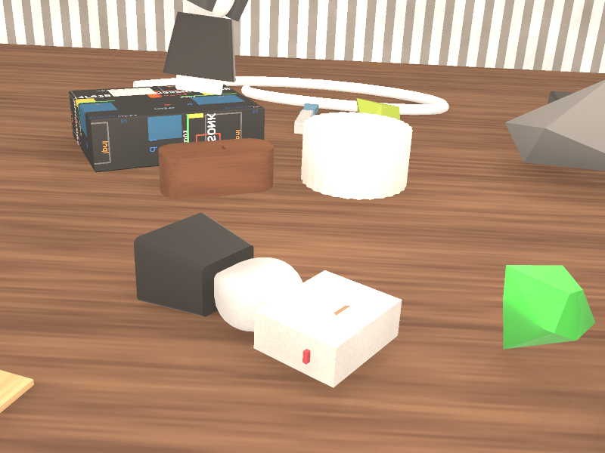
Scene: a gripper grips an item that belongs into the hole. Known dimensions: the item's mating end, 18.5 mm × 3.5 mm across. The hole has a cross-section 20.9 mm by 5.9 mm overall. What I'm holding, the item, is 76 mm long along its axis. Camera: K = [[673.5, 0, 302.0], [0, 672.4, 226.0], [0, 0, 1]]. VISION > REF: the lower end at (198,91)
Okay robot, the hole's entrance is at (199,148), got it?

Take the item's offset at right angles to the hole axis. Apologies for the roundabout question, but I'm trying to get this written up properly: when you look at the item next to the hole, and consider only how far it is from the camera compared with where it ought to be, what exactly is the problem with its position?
It's too far from the camera

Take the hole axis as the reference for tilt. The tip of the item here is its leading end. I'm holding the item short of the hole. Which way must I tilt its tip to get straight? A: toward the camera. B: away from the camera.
B

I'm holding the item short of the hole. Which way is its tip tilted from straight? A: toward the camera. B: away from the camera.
A

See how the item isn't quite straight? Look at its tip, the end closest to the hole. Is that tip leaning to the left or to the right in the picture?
Left

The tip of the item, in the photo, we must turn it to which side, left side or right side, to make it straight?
right

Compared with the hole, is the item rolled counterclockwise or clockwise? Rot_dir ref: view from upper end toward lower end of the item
Clockwise

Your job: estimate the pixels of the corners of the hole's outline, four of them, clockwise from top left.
(173,148), (222,144), (226,148), (176,152)

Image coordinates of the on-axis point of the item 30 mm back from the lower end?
(206,15)

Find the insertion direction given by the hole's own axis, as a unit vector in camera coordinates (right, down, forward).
[-0.04, 0.92, 0.40]

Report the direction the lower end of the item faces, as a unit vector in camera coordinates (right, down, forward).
[-0.13, 0.96, 0.23]

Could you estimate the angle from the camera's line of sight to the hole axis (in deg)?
73 deg

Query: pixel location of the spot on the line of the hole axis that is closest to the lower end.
(198,93)

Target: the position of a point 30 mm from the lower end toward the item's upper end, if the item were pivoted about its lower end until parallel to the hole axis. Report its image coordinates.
(197,14)
